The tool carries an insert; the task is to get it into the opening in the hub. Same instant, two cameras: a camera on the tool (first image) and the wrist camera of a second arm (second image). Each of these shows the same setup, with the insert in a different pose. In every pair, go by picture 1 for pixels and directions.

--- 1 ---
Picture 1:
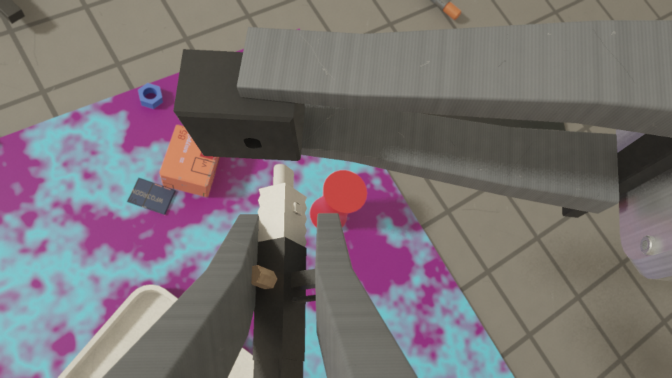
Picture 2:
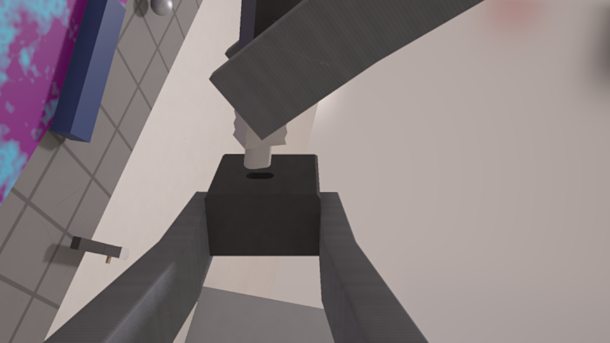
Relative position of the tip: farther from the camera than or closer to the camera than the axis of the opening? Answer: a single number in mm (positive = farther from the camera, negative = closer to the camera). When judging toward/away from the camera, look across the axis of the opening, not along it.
-1.6
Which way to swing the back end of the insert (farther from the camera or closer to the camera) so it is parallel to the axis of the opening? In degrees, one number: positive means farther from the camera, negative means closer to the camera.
+7
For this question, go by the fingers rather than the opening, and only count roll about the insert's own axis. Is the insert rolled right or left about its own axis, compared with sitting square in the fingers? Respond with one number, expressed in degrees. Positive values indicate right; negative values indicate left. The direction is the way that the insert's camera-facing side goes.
-28
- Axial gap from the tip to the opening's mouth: 6.2 mm

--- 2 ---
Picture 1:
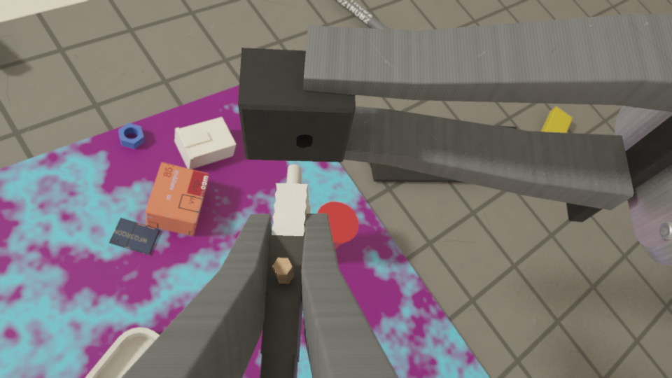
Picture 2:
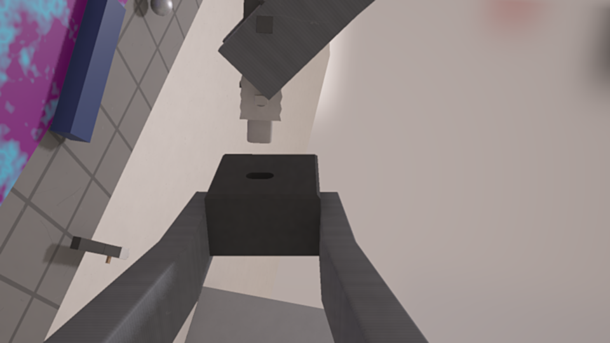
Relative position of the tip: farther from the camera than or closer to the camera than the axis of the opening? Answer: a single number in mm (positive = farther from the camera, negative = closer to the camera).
0.0
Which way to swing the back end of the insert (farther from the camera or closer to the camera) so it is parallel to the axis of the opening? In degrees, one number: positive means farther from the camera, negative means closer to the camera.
+4
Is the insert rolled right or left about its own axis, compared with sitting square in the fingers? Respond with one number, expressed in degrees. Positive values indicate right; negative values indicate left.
0
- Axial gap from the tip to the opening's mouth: 8.0 mm

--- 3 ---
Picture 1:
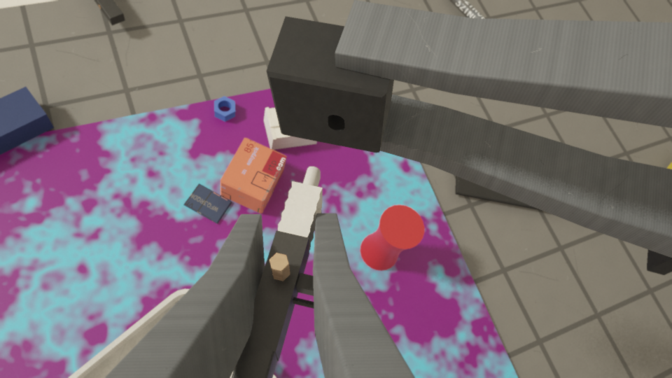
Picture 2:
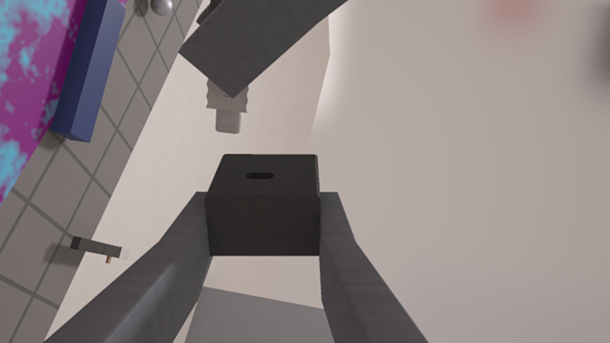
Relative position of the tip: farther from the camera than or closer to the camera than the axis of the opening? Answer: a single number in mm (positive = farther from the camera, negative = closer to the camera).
+8.0
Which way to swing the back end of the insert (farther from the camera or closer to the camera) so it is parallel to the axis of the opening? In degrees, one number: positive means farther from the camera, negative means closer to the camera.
+6
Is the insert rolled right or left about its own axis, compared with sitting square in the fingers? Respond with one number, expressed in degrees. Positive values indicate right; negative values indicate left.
+2
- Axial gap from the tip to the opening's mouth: 10.3 mm

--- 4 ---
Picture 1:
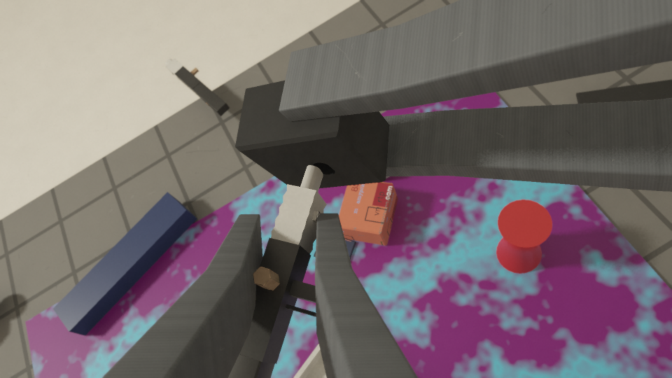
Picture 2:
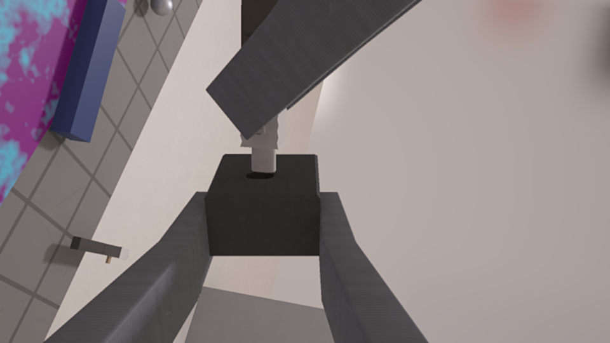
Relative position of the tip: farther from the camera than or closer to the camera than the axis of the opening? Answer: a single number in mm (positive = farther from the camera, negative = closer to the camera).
+0.3
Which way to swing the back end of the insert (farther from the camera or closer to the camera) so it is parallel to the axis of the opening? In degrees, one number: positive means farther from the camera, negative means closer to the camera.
-5
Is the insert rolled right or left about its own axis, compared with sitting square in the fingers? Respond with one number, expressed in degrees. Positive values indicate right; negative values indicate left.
-14
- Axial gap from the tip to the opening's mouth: 0.5 mm

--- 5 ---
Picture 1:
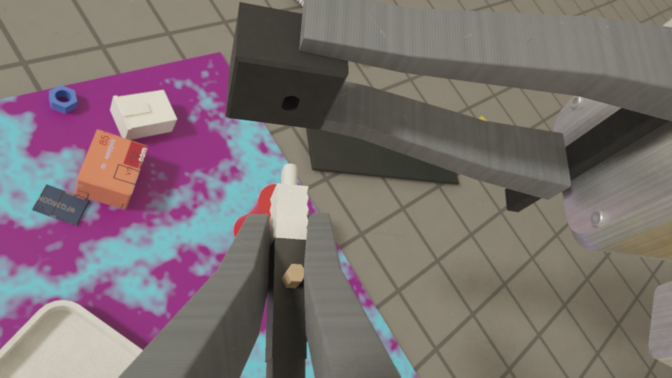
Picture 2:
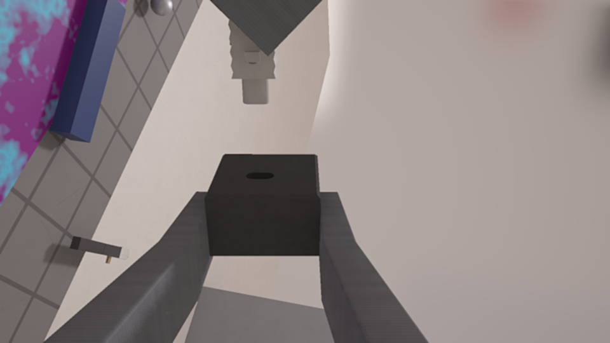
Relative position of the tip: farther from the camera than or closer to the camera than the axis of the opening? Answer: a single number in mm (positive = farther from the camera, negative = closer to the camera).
+0.2
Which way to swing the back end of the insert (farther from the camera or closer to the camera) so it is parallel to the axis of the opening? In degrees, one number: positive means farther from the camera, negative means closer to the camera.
0
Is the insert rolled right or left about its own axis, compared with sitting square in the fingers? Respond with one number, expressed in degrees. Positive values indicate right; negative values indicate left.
+16
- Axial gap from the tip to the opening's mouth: 18.2 mm

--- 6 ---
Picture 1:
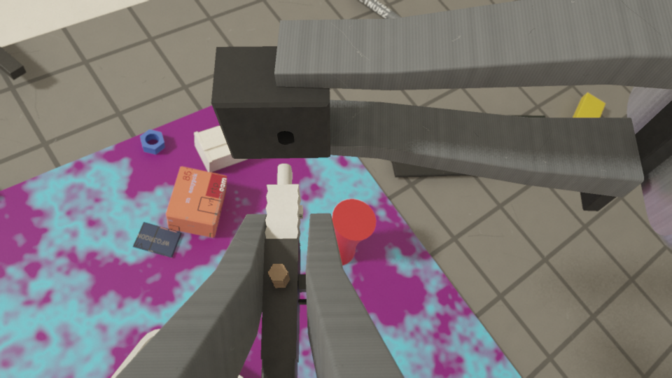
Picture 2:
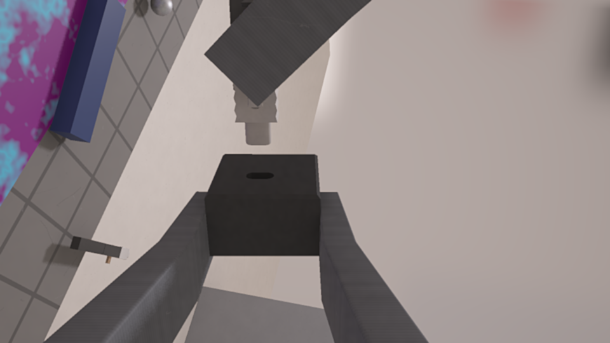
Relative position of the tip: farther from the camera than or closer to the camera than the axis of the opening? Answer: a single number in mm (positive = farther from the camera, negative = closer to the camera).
0.0
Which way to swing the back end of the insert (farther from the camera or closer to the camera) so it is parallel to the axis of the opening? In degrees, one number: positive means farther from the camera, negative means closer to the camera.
0
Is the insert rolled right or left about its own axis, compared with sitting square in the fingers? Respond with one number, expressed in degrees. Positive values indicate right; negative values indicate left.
0
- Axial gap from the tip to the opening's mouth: 8.4 mm
